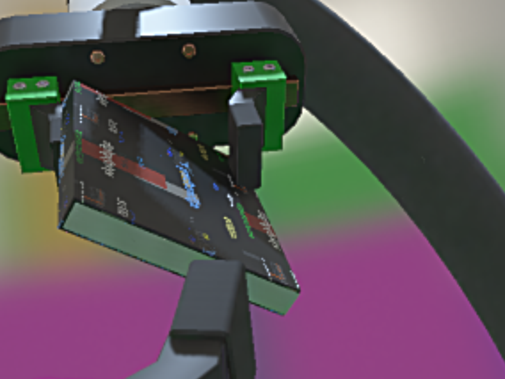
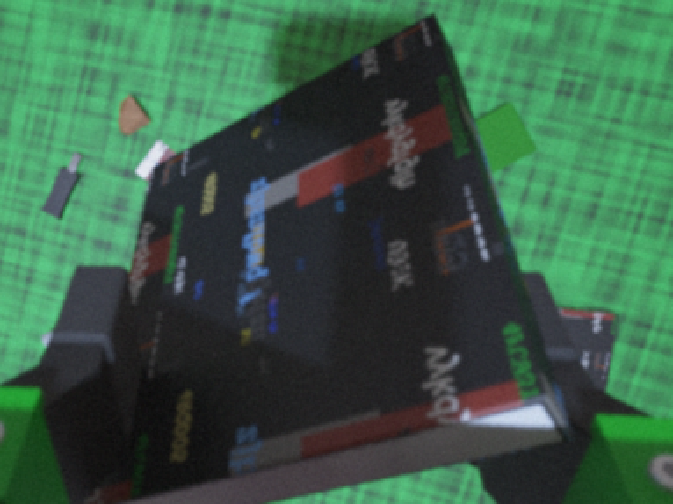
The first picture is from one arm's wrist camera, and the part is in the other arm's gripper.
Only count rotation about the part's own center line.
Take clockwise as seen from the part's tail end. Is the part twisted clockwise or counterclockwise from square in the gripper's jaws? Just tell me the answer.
Counterclockwise
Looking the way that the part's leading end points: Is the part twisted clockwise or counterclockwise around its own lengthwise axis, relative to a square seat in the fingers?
Counterclockwise
